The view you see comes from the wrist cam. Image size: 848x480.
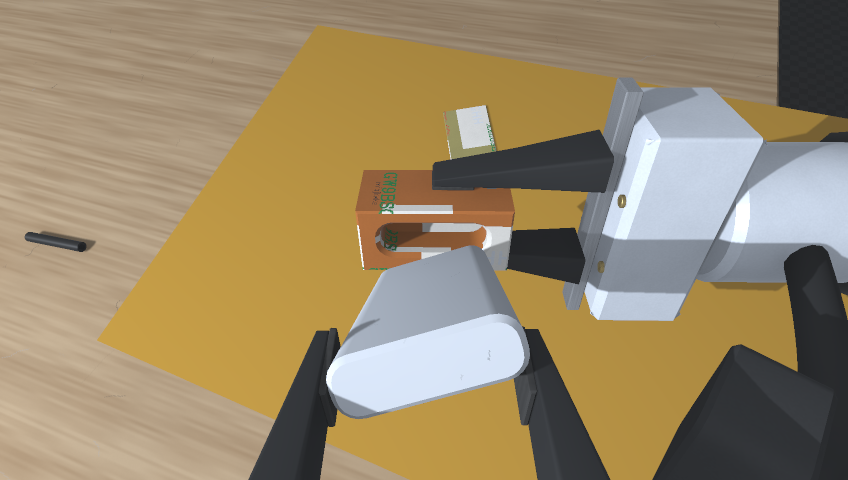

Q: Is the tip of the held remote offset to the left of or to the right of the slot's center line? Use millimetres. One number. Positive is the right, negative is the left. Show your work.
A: Tip at (433, 274), slot at (433, 240)
Gap along the axis ≈ 15.7 mm
Pushed straight in, it lands at (433, 246)
Its miss has a component of 0.4 px to the right
Scale that way ≈ 2.56 px/mm
Offset = 0.4 / 2.56 = 0.2 mm
Answer: 0.2
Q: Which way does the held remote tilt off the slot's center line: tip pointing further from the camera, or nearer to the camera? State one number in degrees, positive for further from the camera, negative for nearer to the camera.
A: 32
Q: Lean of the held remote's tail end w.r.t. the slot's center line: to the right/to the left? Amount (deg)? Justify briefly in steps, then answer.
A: Tip at (433, 274)
50 mm back along its center line: (430, 316)
If it were straight, that would be at (432, 396)
The difference has a component of 2.8 px to the left
At about 3.6 px/mm, that's 2.8 / 3.6 = 0.8 mm
Its tail end leans asin(0.8 / 50) = 1° that way, so its tip points to the right
Answer: 1° left
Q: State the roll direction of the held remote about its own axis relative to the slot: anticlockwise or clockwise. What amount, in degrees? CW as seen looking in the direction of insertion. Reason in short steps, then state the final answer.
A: Across its tip, its midline runs from (384, 288) to (483, 260)
Matched to the slot, that would run from (381, 273) to (485, 275)
So it's rolled about 17° anticlockwise
Answer: 17° anticlockwise
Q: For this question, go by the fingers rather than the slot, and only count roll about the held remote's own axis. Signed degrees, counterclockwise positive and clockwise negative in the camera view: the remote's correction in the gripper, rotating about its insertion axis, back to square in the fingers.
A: -16°
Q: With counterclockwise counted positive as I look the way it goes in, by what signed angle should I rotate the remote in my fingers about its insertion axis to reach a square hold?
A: -16°
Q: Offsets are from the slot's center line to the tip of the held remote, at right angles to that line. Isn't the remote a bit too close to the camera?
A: No
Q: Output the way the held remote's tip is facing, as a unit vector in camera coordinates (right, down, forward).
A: [0.04, -0.15, 0.99]
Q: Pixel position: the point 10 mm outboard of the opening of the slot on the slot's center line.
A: (433, 258)
